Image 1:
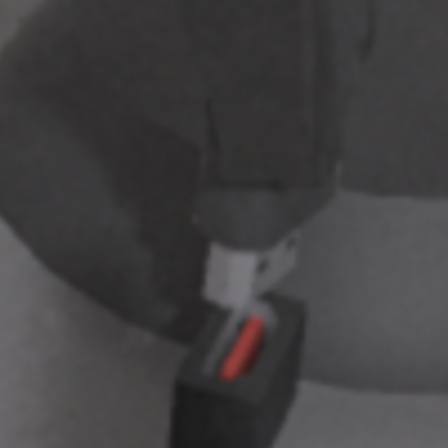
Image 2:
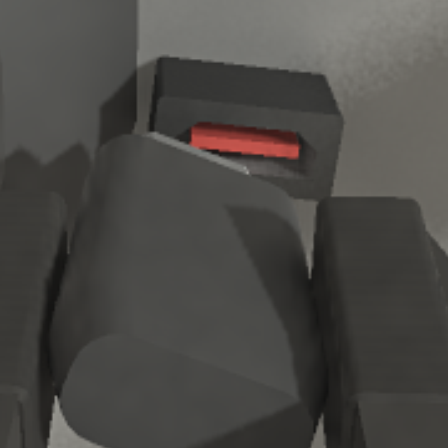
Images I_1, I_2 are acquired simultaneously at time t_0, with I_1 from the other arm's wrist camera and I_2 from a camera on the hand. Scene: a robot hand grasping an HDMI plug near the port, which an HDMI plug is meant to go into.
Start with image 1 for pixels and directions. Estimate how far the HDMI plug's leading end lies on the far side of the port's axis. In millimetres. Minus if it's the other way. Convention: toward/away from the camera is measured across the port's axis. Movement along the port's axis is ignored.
5.7
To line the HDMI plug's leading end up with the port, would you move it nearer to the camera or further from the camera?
nearer
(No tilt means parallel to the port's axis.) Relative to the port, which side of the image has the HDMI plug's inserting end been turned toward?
Left
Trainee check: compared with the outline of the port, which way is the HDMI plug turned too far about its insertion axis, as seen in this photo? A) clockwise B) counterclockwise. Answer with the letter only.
A
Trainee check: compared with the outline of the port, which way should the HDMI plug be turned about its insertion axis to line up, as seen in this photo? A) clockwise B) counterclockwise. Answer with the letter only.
B
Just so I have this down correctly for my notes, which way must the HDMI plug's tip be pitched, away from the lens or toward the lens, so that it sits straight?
Away
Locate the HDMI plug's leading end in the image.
(254, 279)
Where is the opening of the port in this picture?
(243, 339)
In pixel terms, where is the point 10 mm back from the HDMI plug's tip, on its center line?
(266, 202)
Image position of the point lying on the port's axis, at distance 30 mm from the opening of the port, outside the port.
(268, 104)
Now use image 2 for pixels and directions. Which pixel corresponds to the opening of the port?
(245, 149)
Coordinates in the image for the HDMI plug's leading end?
(191, 167)
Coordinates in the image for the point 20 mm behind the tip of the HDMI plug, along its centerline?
(189, 258)
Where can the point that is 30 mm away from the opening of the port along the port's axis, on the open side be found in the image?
(275, 301)
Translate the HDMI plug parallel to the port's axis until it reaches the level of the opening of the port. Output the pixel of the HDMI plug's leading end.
(189, 151)
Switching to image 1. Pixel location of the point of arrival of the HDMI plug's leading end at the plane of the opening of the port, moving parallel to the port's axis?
(250, 308)
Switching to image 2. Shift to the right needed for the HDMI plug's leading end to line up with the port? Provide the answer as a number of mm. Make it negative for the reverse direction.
5.7
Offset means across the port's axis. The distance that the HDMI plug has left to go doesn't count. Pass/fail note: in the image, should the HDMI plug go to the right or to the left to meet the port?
To the right
